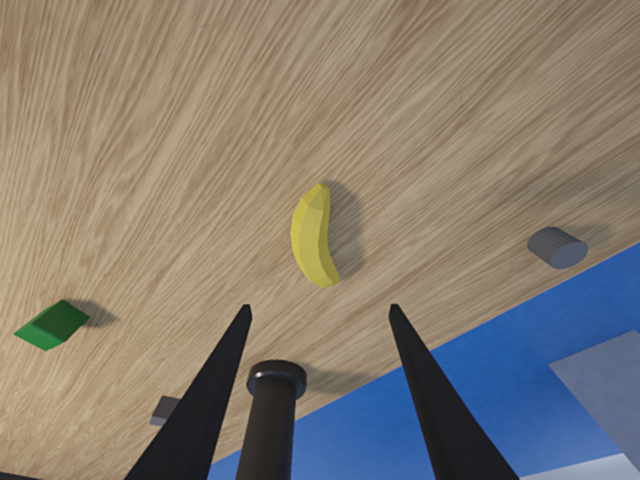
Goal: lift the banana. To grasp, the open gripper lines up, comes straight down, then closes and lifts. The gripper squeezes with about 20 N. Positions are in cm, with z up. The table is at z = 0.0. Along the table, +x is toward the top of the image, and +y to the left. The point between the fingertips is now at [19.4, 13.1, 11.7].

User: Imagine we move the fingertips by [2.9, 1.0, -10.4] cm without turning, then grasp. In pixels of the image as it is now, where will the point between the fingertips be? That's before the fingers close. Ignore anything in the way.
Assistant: [307, 187]

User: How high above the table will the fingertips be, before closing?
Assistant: 1.3 cm

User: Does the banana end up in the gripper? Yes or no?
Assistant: No

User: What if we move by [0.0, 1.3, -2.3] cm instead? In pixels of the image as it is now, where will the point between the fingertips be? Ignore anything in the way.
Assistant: [297, 279]

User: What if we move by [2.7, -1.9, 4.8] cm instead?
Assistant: [392, 379]

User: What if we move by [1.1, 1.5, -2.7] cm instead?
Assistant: [293, 259]
